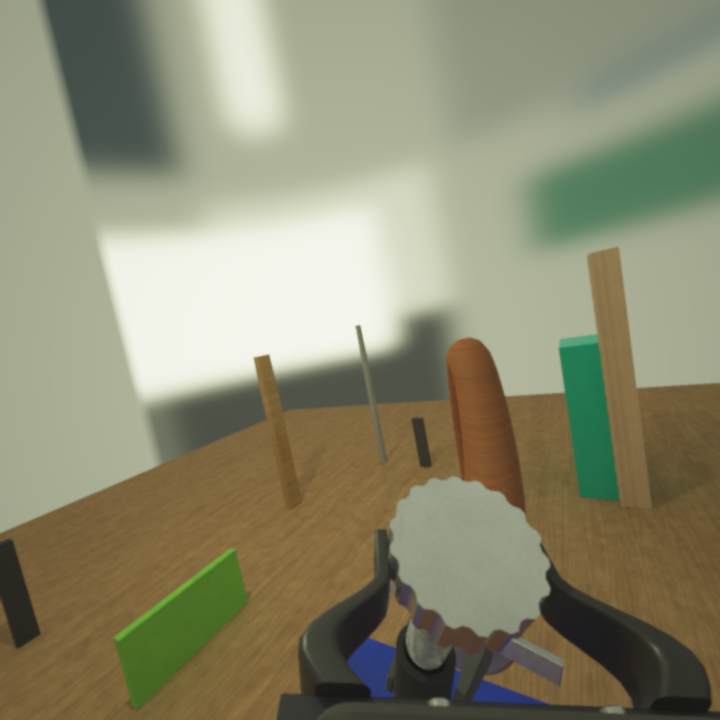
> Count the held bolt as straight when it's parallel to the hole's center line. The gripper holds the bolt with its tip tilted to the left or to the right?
The tip is tilted to the left.
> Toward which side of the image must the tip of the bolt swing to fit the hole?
Right
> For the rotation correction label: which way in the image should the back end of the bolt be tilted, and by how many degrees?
Left, 5°
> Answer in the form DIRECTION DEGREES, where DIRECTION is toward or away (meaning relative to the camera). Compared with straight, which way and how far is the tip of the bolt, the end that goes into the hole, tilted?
away 19
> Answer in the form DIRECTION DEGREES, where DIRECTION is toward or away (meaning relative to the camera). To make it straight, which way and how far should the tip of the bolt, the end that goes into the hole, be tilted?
toward 19
